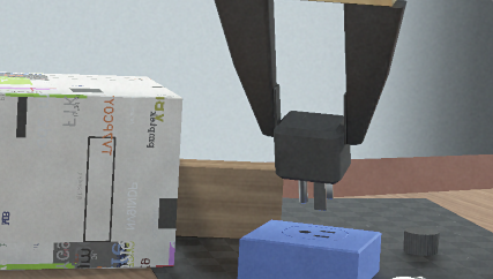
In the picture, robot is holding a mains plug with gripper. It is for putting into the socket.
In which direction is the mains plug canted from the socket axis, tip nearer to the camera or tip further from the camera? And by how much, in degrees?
18° further
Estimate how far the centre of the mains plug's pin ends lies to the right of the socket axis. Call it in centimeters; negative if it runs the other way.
-0.14
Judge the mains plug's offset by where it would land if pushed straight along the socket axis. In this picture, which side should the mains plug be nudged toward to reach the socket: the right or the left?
It should be nudged toward the right.
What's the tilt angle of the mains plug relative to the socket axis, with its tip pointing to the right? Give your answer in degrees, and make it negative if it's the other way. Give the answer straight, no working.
5
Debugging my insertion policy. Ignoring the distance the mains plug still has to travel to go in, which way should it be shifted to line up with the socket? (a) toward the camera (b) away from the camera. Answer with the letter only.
b
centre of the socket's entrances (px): [315, 233]
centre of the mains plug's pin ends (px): [314, 203]
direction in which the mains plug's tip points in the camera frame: [0.02, 0.93, 0.37]
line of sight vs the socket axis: 78°
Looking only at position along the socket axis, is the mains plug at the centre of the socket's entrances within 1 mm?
no
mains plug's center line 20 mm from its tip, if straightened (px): [316, 164]
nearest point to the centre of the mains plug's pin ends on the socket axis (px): [317, 196]
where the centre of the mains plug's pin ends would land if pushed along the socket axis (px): [312, 240]
